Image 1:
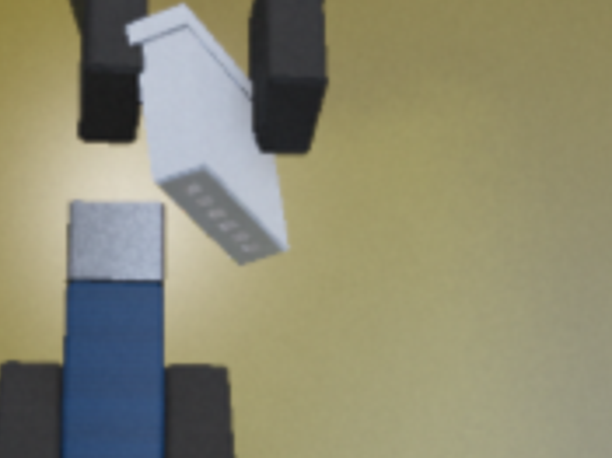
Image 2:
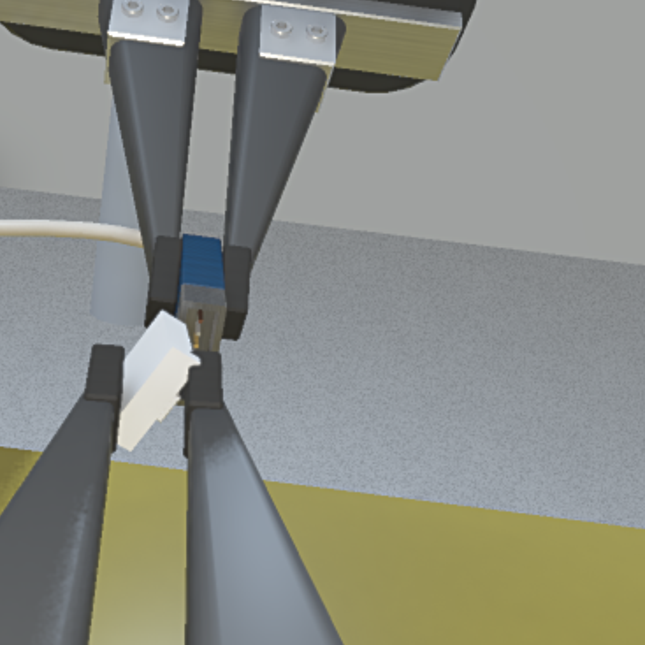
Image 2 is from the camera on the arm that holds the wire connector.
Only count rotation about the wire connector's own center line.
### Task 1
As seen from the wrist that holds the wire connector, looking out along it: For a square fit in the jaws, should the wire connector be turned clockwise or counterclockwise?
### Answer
counterclockwise
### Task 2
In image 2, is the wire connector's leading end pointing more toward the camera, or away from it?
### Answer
away
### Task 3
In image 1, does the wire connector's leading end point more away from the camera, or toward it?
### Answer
toward
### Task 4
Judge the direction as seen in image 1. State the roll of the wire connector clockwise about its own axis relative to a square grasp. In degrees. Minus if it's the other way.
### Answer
-32
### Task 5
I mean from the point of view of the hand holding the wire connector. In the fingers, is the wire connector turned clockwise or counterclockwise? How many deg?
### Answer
clockwise, 32°
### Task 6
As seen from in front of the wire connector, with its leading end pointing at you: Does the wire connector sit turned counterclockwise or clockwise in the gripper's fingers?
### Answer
counterclockwise
